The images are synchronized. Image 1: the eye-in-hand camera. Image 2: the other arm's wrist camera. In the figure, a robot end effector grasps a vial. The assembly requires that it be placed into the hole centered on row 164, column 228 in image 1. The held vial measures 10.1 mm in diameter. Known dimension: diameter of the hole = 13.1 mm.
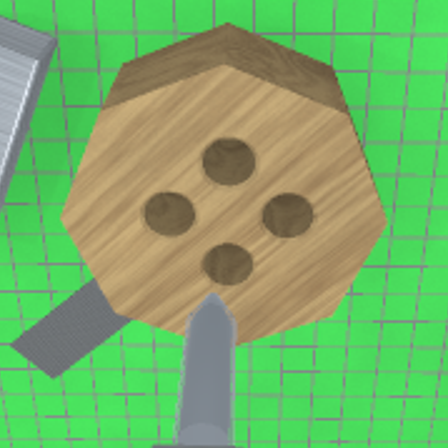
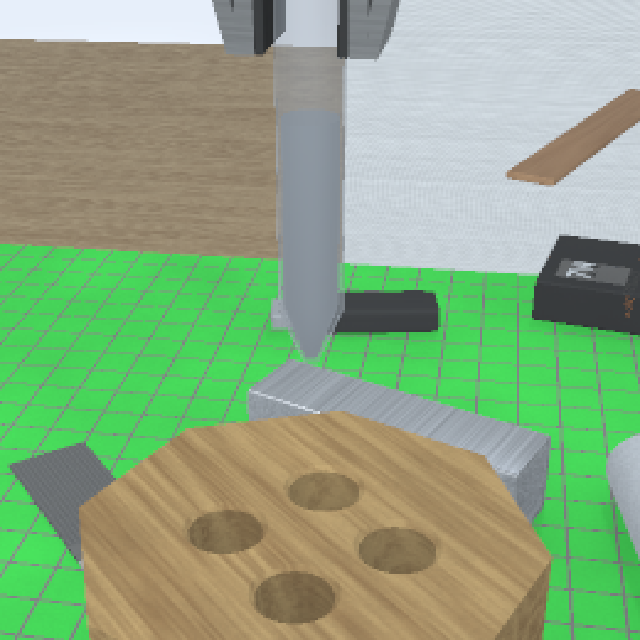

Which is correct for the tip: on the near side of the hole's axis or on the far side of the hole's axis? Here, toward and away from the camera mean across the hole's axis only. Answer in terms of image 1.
far side
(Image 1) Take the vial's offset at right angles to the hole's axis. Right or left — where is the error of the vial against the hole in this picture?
Left
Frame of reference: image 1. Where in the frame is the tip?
(213, 297)
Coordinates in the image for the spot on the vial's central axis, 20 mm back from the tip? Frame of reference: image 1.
(208, 361)
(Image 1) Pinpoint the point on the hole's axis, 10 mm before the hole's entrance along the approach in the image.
(228, 183)
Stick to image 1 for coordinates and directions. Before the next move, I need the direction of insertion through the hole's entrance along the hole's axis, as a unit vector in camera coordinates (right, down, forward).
[0.01, -0.43, 0.90]
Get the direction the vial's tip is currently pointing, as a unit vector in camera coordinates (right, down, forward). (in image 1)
[0.01, -0.43, 0.90]
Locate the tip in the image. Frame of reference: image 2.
(311, 359)
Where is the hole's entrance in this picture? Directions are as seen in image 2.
(397, 545)
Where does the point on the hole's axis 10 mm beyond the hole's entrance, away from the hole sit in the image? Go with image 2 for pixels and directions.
(399, 497)
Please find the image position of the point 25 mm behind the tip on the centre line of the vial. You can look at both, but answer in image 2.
(310, 212)
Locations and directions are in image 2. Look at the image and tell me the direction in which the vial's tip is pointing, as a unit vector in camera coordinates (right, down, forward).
[0.02, 0.88, 0.48]
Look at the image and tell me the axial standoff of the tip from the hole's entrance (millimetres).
33.2
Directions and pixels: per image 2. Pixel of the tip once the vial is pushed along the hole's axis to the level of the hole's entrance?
(311, 527)
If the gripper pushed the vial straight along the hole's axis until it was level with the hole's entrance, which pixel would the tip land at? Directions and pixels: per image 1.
(218, 218)
